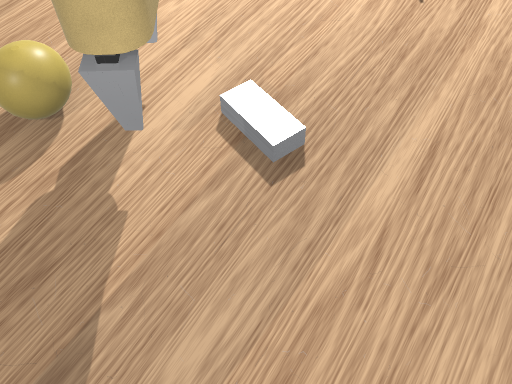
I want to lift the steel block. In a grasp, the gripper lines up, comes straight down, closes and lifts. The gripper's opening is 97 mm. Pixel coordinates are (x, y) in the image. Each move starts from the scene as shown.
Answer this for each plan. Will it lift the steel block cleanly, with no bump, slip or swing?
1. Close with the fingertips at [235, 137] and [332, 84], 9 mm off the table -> Yes
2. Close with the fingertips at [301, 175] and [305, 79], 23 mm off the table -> No
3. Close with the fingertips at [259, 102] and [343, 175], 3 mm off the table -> No
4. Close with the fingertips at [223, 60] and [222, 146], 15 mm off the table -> No
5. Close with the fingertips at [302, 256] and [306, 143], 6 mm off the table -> No
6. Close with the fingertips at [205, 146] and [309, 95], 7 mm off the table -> Yes
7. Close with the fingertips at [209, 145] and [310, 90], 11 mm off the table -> Yes
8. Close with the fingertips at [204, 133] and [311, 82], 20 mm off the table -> No
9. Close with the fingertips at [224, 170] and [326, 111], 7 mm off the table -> Yes
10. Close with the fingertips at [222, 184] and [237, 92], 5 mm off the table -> No
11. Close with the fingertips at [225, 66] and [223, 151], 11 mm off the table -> No
